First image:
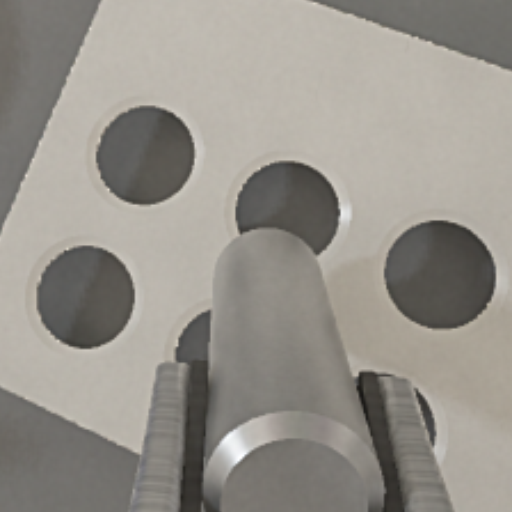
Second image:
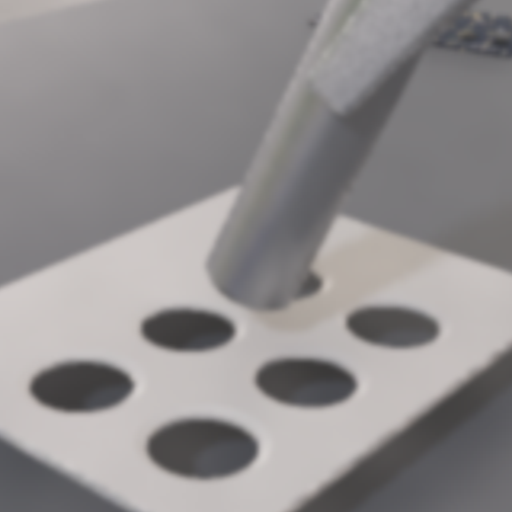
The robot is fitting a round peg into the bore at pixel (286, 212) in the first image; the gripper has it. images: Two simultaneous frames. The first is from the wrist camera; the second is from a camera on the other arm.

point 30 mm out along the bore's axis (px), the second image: (190, 191)
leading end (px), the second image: (244, 289)
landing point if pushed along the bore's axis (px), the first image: (270, 278)
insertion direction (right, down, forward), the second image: [-0.03, 0.89, 0.45]
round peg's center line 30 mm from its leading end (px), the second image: (309, 162)
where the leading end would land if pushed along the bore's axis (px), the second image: (242, 341)
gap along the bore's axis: 11.9 mm
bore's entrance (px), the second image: (188, 323)
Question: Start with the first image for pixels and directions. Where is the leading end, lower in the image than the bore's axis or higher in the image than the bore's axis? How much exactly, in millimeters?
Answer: lower, 12.8 mm
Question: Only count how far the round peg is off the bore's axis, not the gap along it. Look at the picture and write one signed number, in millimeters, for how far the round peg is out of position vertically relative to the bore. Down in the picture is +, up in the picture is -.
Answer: +12.8 mm
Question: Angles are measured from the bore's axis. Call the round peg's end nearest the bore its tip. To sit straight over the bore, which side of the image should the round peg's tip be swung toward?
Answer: Right
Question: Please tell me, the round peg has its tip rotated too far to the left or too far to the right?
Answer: Too far to the left.
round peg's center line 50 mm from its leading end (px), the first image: (282, 407)
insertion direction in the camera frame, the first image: [0.17, 0.15, 0.97]
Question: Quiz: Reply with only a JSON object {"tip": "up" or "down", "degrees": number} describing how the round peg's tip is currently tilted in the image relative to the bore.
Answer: {"tip": "up", "degrees": 21}
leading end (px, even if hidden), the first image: (266, 276)
